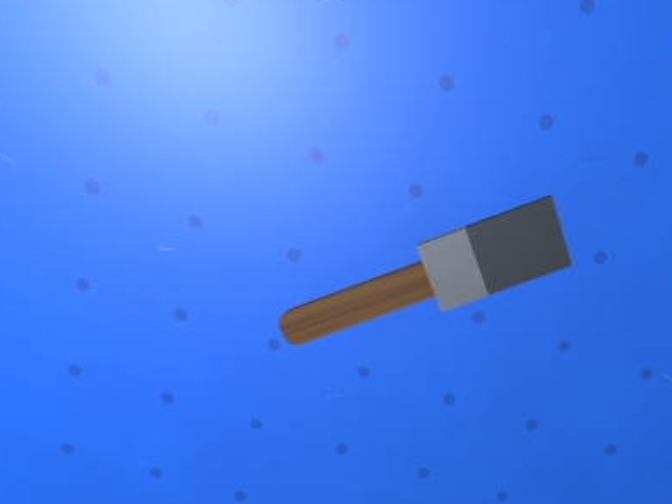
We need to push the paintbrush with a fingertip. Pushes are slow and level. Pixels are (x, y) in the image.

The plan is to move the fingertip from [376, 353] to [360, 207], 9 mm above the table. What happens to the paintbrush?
It slides, and turns clockwise by about 45° (seen from above).
